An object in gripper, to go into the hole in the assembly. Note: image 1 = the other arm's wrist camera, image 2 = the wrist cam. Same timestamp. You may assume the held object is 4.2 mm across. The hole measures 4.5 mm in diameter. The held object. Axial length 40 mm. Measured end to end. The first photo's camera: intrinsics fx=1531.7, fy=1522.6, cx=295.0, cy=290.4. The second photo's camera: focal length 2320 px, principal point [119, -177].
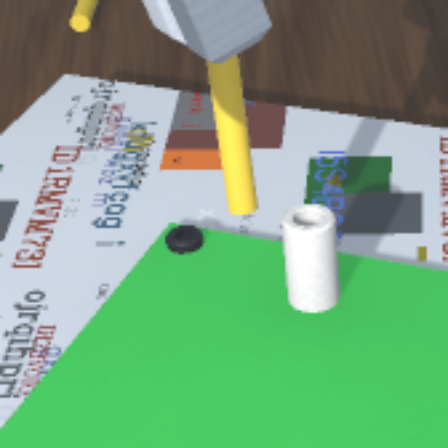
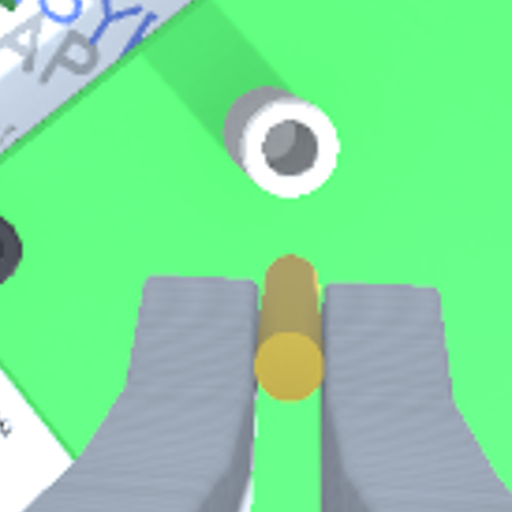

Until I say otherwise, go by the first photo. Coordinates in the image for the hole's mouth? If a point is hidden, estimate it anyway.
[308, 216]
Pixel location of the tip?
[243, 208]
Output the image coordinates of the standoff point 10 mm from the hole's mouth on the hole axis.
[304, 158]
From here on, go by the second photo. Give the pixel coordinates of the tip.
[291, 282]
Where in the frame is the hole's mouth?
[290, 147]
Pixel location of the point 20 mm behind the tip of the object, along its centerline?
[290, 319]
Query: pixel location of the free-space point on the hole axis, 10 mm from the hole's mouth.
[307, 160]
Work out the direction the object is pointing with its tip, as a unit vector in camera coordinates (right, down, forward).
[0.08, 0.07, 0.99]
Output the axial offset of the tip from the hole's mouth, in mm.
4.9
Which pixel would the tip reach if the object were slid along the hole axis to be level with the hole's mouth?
[283, 272]
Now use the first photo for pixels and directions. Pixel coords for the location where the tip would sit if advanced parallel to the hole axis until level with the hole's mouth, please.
[246, 237]
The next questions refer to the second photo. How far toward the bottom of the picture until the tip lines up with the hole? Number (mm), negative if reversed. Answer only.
-10.0
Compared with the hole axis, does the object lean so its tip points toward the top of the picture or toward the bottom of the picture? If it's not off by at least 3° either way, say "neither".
neither
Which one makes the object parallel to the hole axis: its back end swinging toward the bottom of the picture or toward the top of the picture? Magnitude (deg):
1° down
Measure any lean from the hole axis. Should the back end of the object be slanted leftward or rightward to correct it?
It should be slanted rightward.
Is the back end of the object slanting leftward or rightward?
It slants leftward.
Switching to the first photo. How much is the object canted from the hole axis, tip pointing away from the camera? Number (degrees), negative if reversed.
-8
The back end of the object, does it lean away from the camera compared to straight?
Yes
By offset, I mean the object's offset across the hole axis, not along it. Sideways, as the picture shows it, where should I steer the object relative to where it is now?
Further right
